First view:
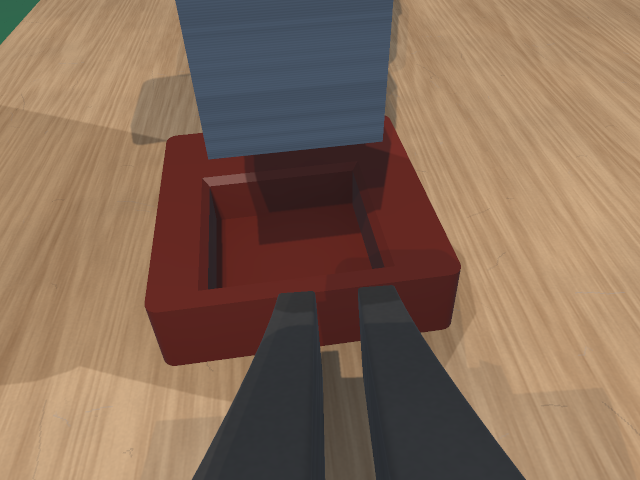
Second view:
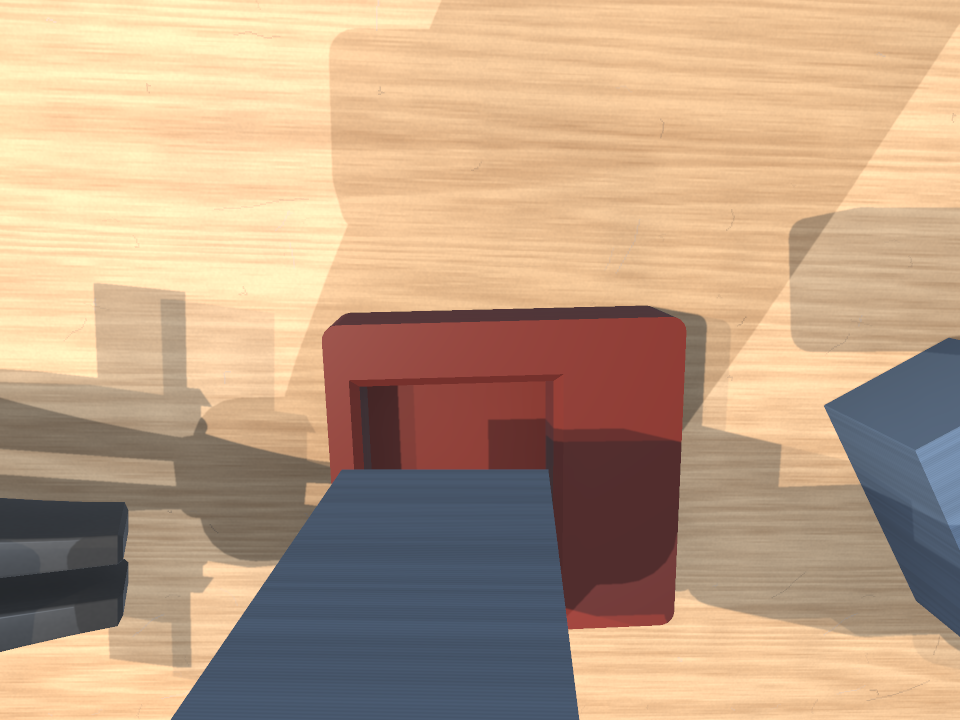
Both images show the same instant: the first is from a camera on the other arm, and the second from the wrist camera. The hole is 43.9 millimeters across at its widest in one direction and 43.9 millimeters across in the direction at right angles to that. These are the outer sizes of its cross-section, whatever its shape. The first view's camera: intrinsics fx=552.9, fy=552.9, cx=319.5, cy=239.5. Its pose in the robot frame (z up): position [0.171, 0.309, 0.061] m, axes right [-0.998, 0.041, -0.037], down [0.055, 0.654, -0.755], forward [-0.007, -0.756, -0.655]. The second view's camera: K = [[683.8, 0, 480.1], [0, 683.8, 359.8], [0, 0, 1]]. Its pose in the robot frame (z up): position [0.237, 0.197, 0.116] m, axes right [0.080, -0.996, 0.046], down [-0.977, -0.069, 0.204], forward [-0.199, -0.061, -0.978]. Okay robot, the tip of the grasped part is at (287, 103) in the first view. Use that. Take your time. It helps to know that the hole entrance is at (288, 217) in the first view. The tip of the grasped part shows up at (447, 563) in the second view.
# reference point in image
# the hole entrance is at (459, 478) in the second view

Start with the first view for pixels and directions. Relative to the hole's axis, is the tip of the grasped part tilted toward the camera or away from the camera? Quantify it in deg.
away, 6°
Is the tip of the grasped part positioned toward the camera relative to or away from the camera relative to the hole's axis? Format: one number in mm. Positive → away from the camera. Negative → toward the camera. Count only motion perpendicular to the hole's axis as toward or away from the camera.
-2.7
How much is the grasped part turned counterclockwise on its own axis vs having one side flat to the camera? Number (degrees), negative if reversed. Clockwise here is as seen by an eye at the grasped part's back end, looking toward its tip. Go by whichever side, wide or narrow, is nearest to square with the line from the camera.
4
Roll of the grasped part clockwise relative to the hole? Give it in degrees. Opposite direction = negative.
0
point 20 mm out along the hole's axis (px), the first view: (282, 154)
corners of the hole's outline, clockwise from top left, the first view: (208, 180), (352, 165), (385, 261), (206, 283)
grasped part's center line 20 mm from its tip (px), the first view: (281, 17)
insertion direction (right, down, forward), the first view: [0.04, 0.75, 0.65]
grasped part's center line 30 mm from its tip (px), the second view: (425, 672)
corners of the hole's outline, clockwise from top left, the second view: (358, 388), (554, 383), (554, 562), (368, 569)
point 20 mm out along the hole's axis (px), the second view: (461, 515)
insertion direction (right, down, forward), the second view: [-0.05, -0.20, 0.98]
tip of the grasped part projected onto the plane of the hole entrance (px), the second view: (447, 488)
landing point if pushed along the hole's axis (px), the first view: (297, 222)
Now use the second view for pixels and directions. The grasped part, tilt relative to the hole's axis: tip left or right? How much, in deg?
right, 6°
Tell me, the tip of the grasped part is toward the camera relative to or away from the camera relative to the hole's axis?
away
